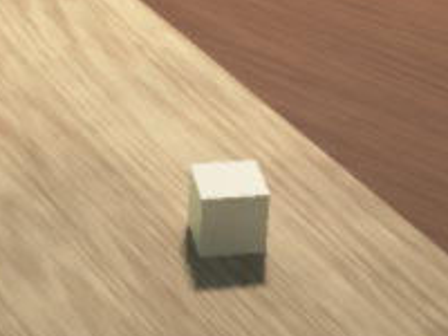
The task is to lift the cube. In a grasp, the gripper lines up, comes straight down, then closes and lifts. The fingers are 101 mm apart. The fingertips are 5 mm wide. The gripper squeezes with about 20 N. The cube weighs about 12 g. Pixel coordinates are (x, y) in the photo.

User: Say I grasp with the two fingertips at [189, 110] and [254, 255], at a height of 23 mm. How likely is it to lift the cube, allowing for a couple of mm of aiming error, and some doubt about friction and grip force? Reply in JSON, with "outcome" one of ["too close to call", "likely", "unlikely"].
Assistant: {"outcome": "too close to call"}
